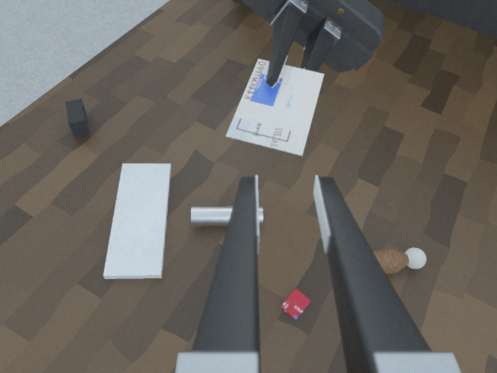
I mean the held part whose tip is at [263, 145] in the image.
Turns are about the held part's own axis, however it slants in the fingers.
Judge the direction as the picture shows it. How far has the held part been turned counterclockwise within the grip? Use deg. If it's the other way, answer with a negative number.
+27.5
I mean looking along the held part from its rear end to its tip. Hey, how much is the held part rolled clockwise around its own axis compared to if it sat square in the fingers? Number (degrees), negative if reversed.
+27.5
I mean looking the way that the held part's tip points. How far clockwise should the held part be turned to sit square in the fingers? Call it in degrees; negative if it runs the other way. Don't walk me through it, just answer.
-27.5
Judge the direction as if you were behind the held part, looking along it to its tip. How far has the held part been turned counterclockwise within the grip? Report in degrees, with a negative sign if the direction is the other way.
-27.5
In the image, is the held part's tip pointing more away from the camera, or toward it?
Toward
